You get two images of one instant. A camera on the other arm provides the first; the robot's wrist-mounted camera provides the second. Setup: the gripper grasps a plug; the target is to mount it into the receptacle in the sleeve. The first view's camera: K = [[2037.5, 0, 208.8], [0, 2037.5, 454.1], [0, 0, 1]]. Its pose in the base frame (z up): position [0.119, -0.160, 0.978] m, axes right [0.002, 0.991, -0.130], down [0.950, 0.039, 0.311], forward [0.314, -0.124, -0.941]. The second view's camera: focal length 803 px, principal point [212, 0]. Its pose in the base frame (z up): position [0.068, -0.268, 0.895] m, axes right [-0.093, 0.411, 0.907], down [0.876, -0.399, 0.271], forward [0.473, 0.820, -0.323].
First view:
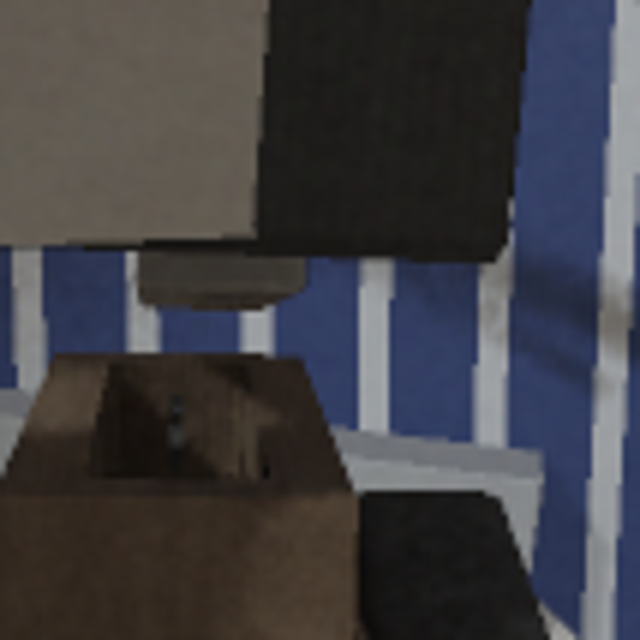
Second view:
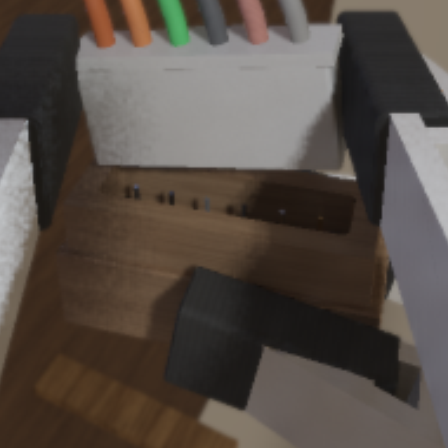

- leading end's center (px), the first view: [210, 301]
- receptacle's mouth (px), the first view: [177, 411]
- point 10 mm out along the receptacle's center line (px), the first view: [179, 240]
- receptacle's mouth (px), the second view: [225, 194]
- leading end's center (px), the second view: [220, 153]
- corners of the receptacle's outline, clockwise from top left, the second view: [118, 158], [356, 196], [349, 236], [96, 192]
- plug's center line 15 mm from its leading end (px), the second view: [204, 68]
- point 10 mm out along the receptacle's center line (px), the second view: [224, 141]
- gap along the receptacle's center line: 6.3 mm
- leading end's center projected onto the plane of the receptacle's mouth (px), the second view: [220, 185]
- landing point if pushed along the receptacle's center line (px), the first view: [208, 408]
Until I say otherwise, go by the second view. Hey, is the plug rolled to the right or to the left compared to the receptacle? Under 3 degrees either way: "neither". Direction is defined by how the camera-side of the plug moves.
neither
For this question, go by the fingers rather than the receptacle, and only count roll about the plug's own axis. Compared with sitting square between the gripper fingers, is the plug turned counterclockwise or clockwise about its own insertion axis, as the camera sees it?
Clockwise
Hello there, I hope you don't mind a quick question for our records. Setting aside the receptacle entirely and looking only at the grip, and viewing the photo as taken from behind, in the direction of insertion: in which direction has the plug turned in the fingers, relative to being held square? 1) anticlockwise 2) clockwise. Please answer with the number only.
2
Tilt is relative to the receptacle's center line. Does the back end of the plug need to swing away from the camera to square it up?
No
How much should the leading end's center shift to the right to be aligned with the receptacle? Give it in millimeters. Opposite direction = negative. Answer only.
0.7
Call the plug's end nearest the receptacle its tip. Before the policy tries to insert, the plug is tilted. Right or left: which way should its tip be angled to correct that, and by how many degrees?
Left, 8 degrees
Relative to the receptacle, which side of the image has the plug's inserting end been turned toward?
Right
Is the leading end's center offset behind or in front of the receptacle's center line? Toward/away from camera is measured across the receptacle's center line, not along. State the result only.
behind
